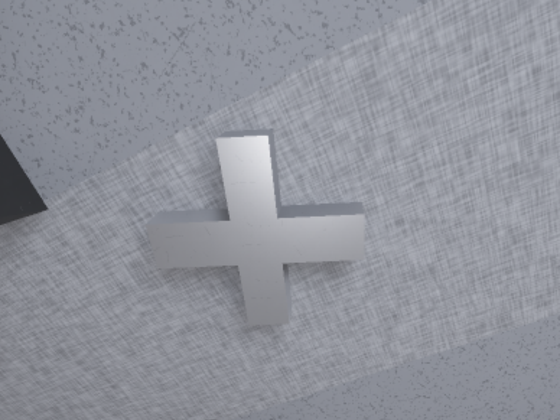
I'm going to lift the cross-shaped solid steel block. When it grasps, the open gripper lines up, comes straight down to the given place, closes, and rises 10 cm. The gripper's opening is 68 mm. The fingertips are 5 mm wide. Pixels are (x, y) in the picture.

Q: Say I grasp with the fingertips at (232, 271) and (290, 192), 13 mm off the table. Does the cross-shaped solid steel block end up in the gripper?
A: Yes
